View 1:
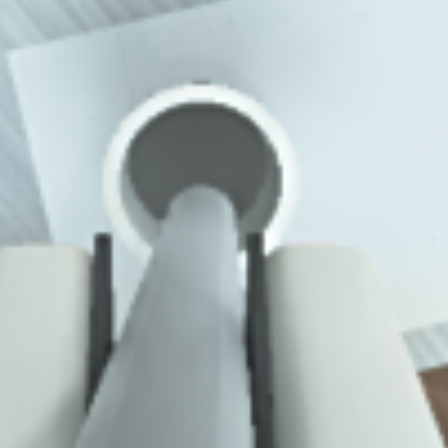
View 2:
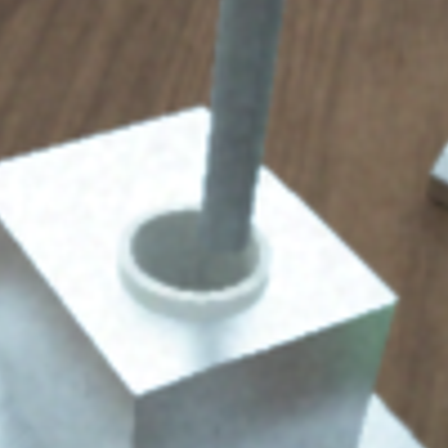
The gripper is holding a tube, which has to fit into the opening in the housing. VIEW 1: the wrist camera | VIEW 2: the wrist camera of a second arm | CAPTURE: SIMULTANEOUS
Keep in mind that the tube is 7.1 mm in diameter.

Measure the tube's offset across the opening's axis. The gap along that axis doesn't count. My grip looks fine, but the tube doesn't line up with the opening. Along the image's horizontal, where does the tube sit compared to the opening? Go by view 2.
To the right of it.

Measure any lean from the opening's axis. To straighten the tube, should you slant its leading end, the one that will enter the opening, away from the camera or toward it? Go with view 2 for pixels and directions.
toward

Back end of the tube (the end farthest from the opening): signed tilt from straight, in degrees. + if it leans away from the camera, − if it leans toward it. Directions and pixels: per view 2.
-2°
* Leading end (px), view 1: x=201, y=220
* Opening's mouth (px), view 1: x=200, y=182
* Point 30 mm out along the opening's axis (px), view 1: x=205, y=210
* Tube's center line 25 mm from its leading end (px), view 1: x=197, y=245
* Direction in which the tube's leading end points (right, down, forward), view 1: [0.03, -0.07, 1.00]
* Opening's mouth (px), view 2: x=195, y=249
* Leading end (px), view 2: x=223, y=236
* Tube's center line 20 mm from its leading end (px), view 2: x=240, y=102
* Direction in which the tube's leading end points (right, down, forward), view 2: [-0.04, 0.64, 0.77]
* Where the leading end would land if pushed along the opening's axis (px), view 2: x=222, y=245
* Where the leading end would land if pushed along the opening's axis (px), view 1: x=201, y=218

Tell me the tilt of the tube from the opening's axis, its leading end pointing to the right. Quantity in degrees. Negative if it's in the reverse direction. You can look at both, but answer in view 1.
+2

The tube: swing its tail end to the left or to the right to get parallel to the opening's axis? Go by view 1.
Right

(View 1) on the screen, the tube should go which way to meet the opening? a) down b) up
b

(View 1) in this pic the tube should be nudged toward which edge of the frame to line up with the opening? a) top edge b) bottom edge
a
